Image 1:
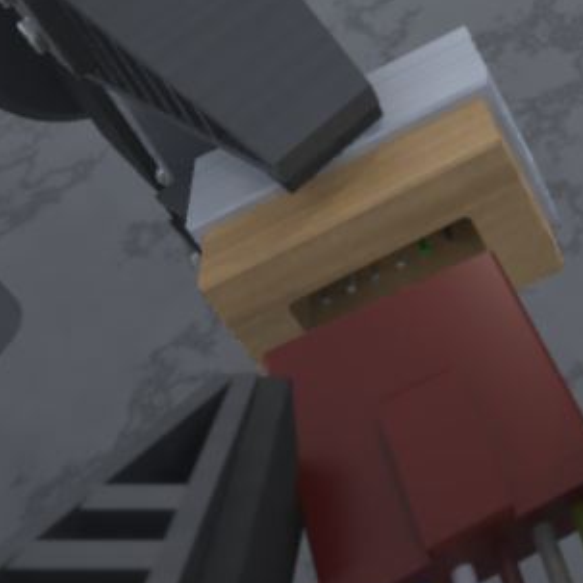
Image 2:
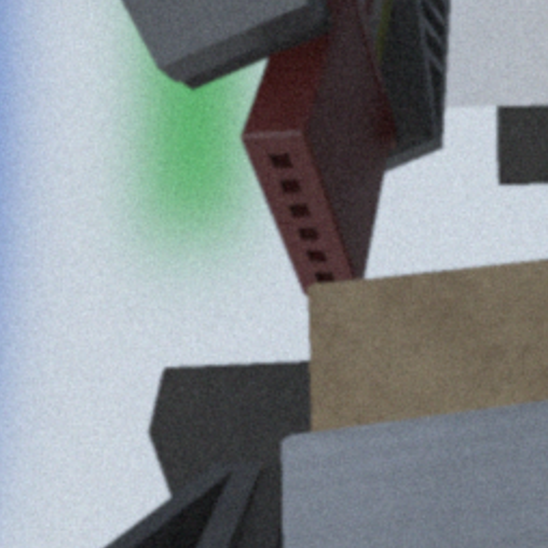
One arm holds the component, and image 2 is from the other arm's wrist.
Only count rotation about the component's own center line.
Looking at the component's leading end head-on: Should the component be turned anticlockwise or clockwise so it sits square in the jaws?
anticlockwise
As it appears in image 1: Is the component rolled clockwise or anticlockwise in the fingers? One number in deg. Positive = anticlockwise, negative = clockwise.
9
